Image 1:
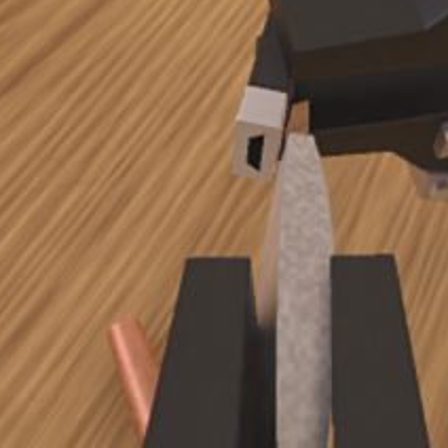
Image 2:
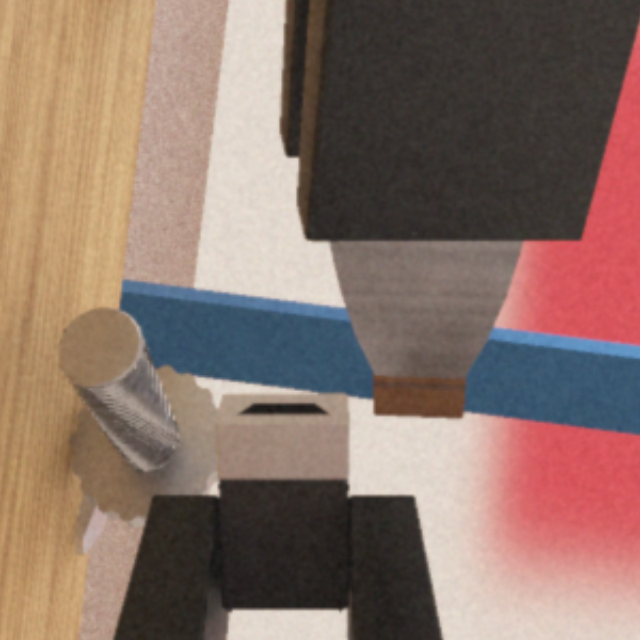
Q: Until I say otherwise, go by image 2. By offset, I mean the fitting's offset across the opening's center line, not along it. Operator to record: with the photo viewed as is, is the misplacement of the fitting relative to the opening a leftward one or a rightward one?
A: Rightward

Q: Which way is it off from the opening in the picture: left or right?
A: Right

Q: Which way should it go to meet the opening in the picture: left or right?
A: Left

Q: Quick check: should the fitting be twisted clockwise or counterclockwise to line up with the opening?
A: counterclockwise

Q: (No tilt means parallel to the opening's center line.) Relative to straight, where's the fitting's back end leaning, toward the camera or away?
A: It's leaning toward the camera.

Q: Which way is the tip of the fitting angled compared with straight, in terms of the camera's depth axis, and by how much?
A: Away from the camera, 9.9°

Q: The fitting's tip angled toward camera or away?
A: away

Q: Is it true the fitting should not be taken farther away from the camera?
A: No
